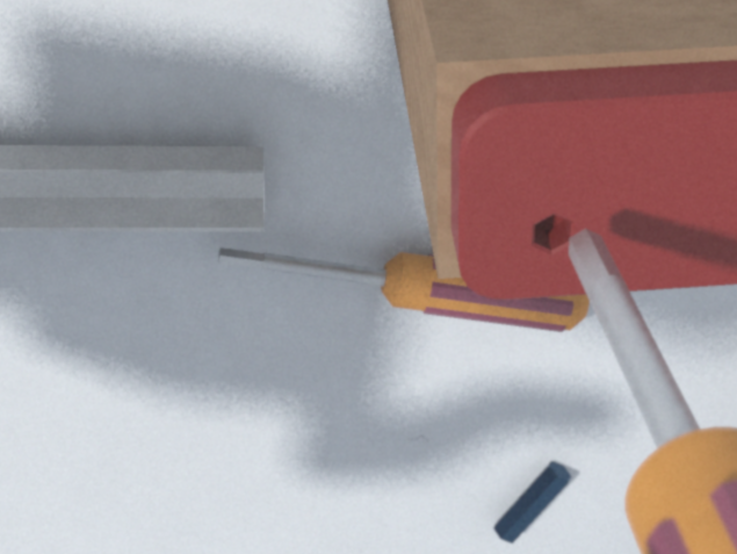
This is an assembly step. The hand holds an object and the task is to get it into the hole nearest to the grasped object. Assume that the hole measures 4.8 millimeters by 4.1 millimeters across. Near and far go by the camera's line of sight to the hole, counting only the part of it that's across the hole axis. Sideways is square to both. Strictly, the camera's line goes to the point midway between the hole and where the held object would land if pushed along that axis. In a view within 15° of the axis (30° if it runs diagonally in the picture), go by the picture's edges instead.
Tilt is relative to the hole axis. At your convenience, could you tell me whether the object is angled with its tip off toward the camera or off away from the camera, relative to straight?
Away
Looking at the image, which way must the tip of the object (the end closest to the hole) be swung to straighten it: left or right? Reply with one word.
right
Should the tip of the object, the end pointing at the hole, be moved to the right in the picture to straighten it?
Yes
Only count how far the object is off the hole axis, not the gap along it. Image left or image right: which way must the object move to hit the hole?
Image left
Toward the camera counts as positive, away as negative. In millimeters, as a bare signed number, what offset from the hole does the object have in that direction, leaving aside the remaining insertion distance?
3.2
